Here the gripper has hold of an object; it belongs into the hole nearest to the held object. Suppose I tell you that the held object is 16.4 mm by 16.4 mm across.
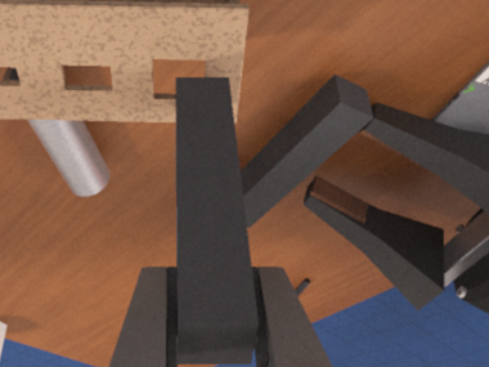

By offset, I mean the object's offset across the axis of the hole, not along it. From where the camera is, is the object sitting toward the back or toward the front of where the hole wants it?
back
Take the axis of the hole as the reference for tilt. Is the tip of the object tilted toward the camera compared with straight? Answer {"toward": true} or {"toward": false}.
{"toward": false}
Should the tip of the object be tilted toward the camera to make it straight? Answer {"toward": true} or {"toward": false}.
{"toward": true}
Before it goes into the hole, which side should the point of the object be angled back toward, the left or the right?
It should be angled back toward the right.
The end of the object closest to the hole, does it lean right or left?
It leans left.
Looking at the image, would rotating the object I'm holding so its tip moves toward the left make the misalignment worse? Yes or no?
Yes
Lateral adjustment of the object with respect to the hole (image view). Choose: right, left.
Left
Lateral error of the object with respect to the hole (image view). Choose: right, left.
Right
